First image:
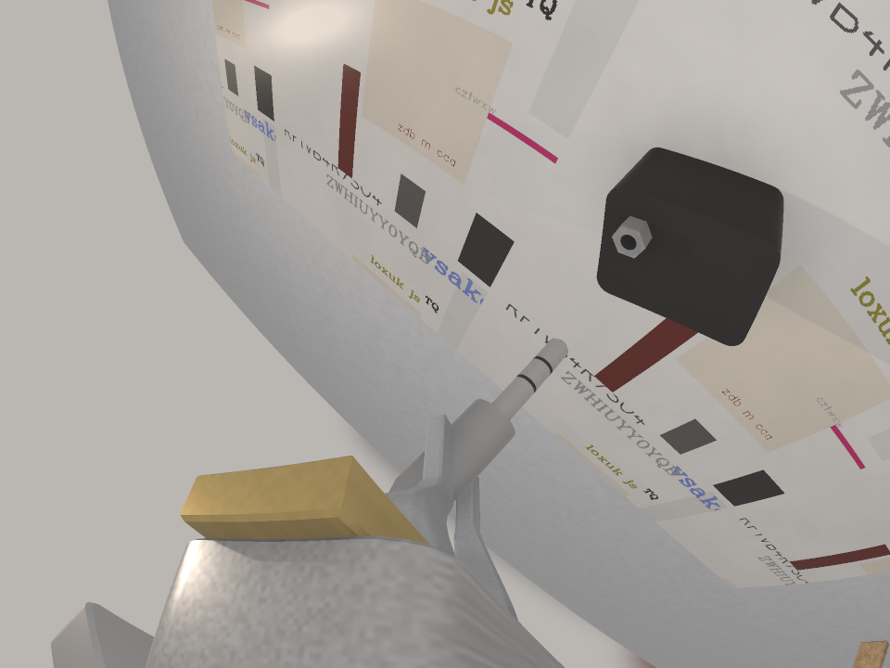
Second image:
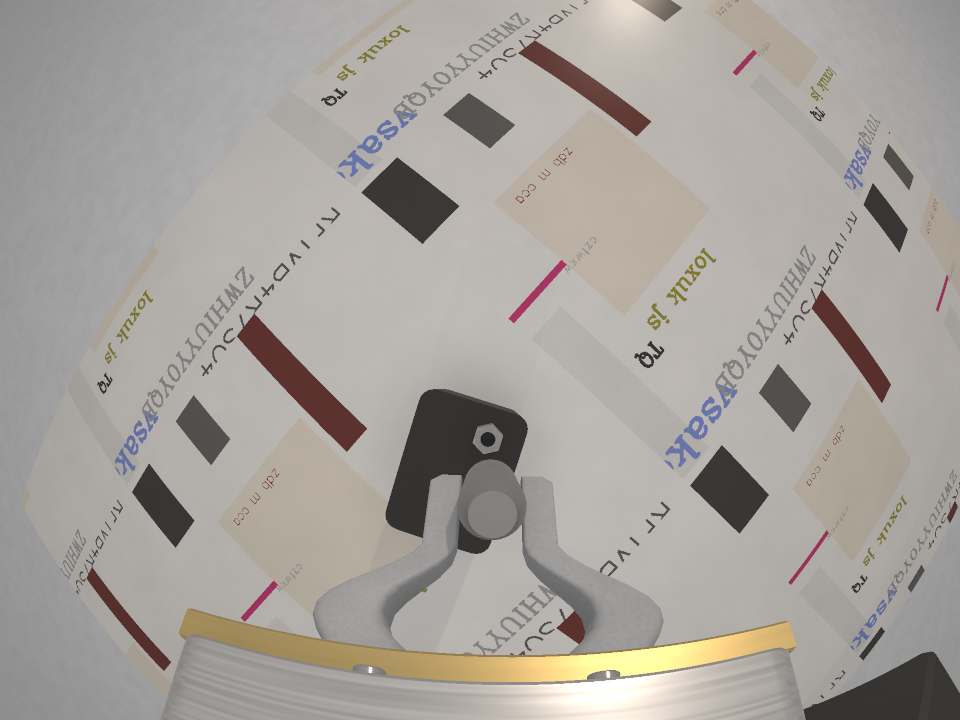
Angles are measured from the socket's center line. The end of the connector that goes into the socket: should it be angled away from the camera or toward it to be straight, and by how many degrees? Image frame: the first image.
Away from the camera, 2°

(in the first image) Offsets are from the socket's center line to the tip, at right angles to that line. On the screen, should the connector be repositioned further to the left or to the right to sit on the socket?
It should be repositioned further to the left.

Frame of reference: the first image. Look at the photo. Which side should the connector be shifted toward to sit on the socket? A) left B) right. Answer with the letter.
A

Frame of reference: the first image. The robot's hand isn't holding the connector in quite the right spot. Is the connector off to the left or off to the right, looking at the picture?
It's off to the right.

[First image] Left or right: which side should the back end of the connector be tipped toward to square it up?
Right

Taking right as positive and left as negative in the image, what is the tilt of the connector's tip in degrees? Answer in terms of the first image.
3°

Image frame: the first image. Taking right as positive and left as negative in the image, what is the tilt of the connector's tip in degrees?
3°

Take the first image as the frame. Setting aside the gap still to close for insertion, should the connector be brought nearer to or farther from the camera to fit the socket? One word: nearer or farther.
farther

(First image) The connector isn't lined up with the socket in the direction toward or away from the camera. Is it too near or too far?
Too near
